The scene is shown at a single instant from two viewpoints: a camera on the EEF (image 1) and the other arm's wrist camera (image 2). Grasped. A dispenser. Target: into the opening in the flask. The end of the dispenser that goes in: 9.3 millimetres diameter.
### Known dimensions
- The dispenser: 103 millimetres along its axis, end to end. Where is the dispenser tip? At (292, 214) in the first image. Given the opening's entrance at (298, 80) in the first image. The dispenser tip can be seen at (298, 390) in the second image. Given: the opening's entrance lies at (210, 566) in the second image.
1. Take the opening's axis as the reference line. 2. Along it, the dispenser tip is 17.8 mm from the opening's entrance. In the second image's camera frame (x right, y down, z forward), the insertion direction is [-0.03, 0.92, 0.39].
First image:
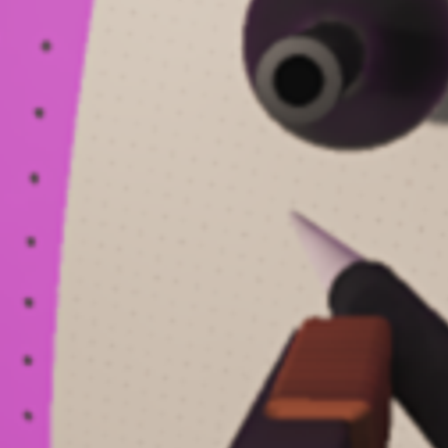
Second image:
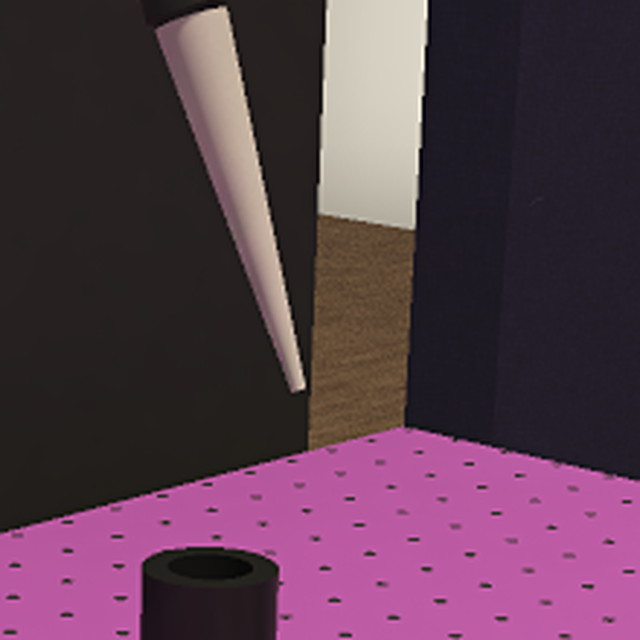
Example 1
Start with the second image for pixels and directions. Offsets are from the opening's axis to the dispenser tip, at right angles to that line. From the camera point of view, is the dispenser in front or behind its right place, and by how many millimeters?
Behind, 19.9 mm
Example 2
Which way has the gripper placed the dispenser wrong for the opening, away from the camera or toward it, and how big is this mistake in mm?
Away from the camera, 19.9 mm.
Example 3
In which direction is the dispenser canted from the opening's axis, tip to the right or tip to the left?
right
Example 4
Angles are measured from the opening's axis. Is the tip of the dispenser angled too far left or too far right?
Too far right
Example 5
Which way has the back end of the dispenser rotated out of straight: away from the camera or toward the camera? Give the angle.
Away from the camera, 12°
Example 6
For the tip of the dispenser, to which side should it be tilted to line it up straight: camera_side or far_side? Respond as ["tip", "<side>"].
["tip", "far_side"]
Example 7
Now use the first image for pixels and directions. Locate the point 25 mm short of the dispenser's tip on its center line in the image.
(324, 251)
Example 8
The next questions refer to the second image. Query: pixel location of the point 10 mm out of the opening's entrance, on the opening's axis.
(212, 488)
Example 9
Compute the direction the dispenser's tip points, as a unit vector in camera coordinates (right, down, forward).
[0.29, 0.94, 0.18]
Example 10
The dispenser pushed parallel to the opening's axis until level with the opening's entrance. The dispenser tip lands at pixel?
(293, 524)
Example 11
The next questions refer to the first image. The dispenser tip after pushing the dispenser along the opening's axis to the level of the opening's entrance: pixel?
(307, 192)
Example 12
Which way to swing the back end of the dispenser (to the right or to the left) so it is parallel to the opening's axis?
left
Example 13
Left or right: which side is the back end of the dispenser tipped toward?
Right
